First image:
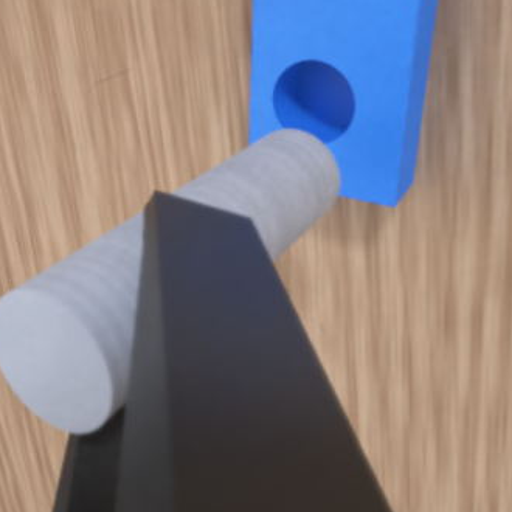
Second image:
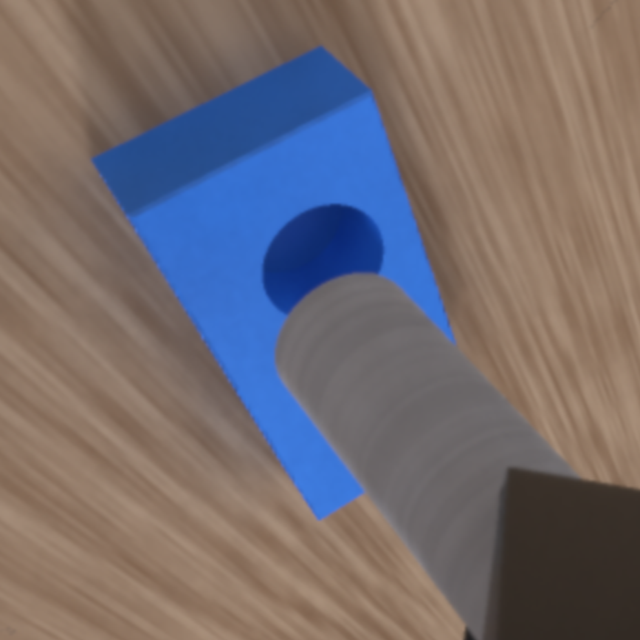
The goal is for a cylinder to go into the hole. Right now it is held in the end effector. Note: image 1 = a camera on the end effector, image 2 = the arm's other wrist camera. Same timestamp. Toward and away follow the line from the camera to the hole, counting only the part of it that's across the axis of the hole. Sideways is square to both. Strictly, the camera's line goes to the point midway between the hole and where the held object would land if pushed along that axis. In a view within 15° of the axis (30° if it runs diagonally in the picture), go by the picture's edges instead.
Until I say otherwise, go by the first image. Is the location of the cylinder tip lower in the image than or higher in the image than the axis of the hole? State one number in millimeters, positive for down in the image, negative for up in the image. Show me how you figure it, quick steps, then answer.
Tip at (293, 176), hole at (312, 103)
Gap along the axis ≈ 26.5 mm
Pushed straight in, it lands at (336, 139)
Its miss has a component of 31.3 px down in the image
Scale that way ≈ 3.92 px/mm
Offset = 31.3 / 3.92 = 8.0 mm
=> 8.0

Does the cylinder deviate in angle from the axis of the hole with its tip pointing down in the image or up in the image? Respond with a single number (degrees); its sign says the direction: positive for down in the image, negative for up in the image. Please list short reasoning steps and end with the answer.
Tip at (293, 176)
50 mm back along its center line: (164, 274)
If it were straight, that would be at (170, 282)
The difference has a component of 6.4 px up in the image
At about 5.36 px/mm, that's 6.4 / 5.36 = 1.2 mm
Its rear end leans asin(1.2 / 50) = 1° that way, so its tip points down in the image
=> 1
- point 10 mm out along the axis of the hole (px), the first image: (296, 114)
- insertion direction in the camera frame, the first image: [0.53, -0.36, 0.77]
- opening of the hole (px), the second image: (324, 264)
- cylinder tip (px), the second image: (345, 339)
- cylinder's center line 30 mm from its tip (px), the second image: (459, 473)
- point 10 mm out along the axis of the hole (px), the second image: (352, 296)
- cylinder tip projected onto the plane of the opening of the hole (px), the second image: (269, 245)

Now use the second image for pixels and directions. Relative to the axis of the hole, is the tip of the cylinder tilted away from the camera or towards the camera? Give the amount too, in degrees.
towards, 2°
